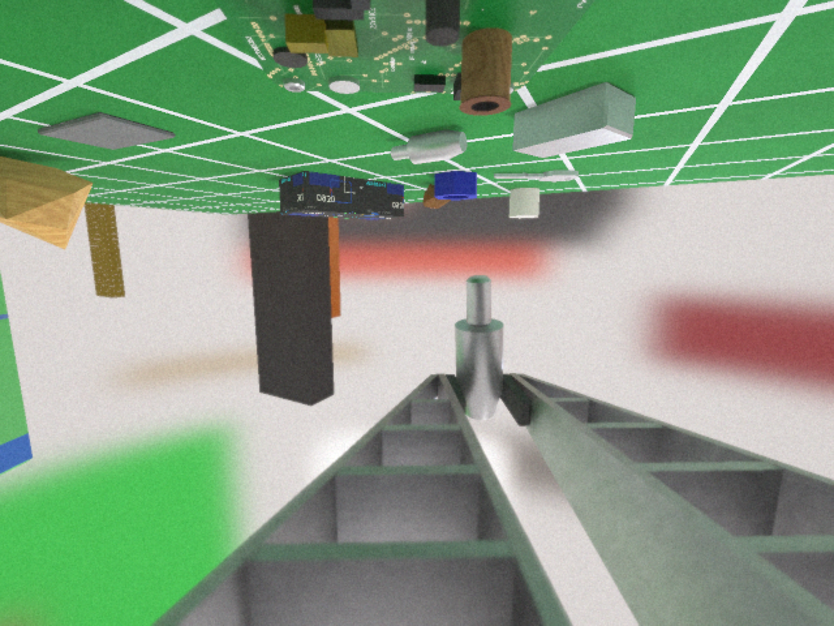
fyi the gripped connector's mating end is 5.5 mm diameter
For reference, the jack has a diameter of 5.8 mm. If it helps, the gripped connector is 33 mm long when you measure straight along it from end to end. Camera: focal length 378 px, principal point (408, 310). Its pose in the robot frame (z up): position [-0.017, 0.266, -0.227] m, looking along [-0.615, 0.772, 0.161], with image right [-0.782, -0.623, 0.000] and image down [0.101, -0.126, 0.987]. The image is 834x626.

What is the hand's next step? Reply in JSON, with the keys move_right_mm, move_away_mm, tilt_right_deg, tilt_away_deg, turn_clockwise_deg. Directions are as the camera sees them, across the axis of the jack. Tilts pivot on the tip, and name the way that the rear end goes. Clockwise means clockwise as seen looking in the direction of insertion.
{"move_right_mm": 0.2, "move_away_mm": 0.9, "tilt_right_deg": -2, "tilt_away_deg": -7, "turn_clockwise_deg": 0}
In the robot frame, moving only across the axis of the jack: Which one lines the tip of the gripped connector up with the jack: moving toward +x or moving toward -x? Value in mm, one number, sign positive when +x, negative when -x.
-0.8
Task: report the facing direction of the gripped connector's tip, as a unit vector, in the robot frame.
[0.12, -0.06, -0.99]
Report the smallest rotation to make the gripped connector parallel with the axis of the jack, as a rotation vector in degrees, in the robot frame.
[3, 7, 0]
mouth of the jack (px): (484, 106)
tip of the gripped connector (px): (478, 276)
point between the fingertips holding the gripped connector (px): (476, 384)
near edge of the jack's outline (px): (485, 101)
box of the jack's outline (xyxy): [470, 101, 499, 111]
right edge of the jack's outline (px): (499, 105)
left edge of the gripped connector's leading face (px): (469, 276)
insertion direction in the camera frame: [0.00, -0.99, -0.16]
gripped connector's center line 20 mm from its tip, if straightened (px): (476, 365)
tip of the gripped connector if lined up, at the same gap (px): (479, 276)
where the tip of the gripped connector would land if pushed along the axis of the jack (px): (483, 104)
